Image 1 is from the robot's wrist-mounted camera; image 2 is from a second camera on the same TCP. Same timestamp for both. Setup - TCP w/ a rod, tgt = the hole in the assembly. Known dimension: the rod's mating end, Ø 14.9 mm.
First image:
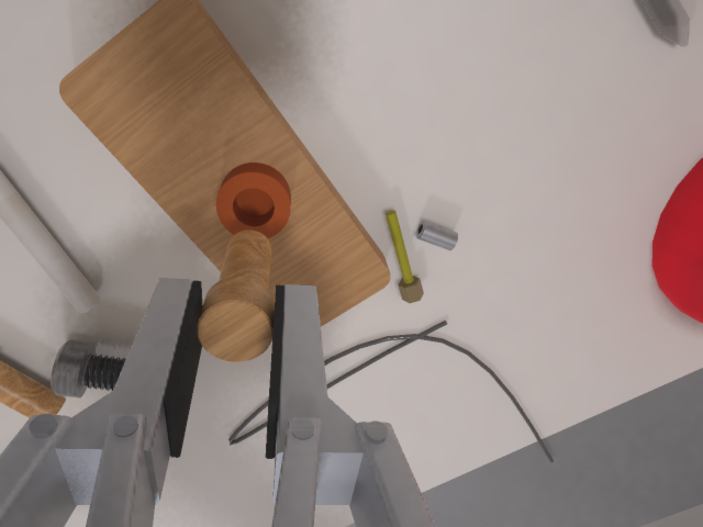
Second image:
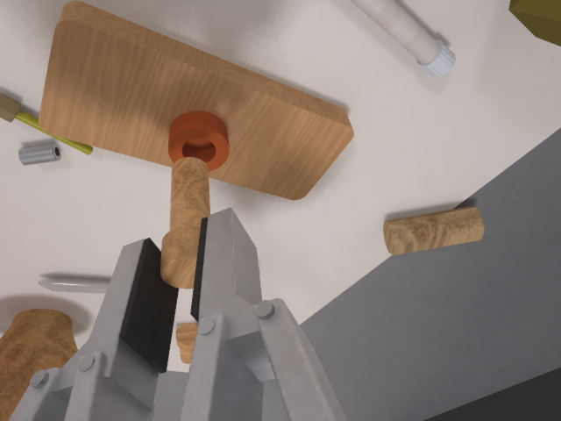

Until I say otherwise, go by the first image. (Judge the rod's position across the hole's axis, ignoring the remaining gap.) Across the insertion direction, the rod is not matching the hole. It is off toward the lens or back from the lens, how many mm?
Back from the lens, 7.7 mm.

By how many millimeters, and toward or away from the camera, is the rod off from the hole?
7.7 mm away from the camera.

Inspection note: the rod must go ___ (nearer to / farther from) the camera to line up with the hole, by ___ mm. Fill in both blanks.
Nearer to, 7.7 mm
